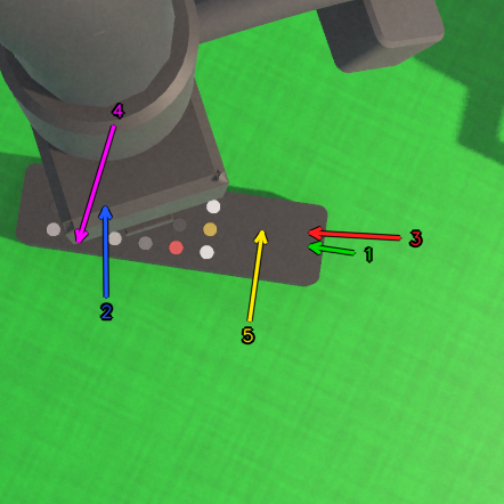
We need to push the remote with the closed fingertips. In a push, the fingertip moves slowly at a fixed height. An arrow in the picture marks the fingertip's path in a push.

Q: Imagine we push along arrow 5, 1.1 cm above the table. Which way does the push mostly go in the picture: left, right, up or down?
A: up

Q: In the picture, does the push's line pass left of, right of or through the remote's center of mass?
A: Right of it

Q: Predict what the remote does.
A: It slides, and turns counterclockwise by about 20° (seen from above).
